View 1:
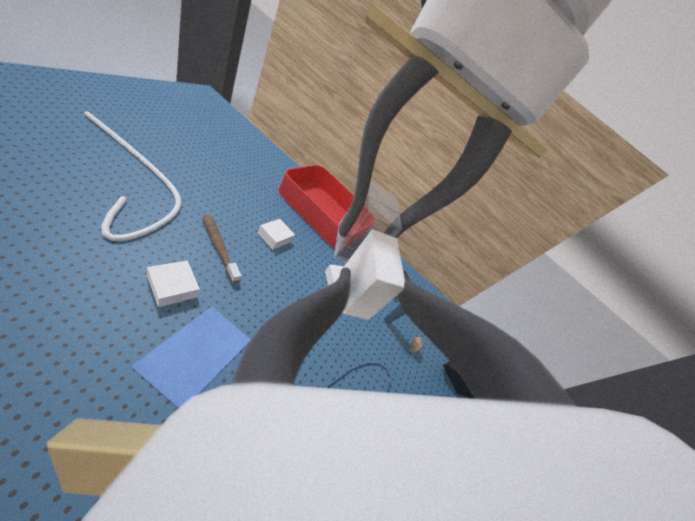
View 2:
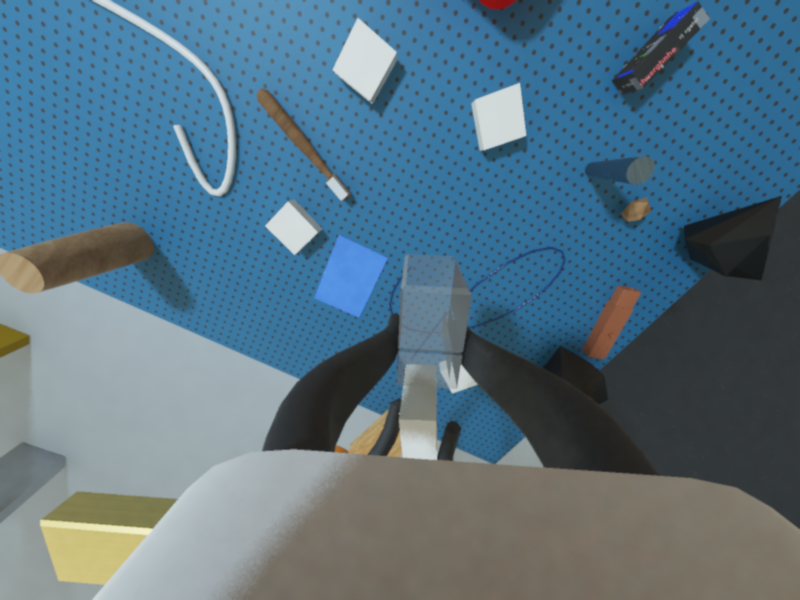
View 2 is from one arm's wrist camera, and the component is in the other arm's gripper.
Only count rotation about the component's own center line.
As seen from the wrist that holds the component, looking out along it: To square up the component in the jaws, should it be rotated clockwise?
No
